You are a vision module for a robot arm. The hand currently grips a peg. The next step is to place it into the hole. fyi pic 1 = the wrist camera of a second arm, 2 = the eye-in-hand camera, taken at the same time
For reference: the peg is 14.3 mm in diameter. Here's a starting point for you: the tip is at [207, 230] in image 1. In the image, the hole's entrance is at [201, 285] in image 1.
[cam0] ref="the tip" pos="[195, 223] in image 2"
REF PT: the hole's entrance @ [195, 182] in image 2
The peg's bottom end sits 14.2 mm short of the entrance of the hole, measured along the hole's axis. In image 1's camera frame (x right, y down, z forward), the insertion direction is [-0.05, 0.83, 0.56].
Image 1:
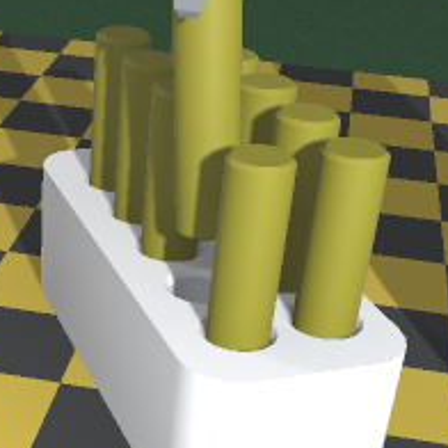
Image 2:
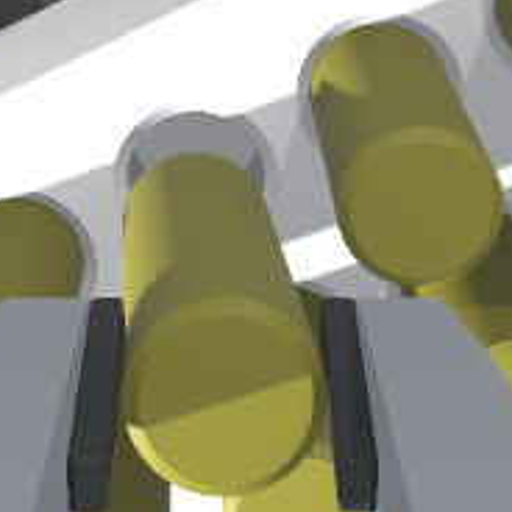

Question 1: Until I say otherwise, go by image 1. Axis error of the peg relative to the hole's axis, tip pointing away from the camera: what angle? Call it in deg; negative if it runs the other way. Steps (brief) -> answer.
Tip at [207, 230]
30 mm back along its center line: [207, 99]
If it were straight, that would be at [221, 101]
The difference has a component of 1.6 px away from the camera
At about 1.56 px/mm, that's 1.6 / 1.56 = 1.0 mm
Its tail end leans asin(1.0 / 30) = 2° that way, so its tip points toward the camera
Answer: -2
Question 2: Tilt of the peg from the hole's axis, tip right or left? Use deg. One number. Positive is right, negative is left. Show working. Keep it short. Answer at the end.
Tip at [207, 230]
30 mm back along its center line: [207, 99]
If it were straight, that would be at [221, 101]
The difference has a component of 14.5 px left
At about 4.72 px/mm, that's 14.5 / 4.72 = 3.1 mm
Its tail end leans asin(3.1 / 30) = 6° that way, so its tip points right
Answer: +6
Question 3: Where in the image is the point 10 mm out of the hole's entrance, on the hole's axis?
[205, 247]
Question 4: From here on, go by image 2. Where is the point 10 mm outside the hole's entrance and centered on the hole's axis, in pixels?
[196, 210]
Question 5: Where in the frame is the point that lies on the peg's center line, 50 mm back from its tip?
[218, 359]
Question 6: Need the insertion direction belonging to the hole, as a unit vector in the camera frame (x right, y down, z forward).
[-0.02, -0.19, 0.98]
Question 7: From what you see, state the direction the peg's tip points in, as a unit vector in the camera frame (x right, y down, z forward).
[-0.05, -0.09, 0.99]
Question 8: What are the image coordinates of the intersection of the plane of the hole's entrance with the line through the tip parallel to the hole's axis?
[195, 182]
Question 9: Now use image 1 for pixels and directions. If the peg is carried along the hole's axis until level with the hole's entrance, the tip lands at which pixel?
[201, 285]
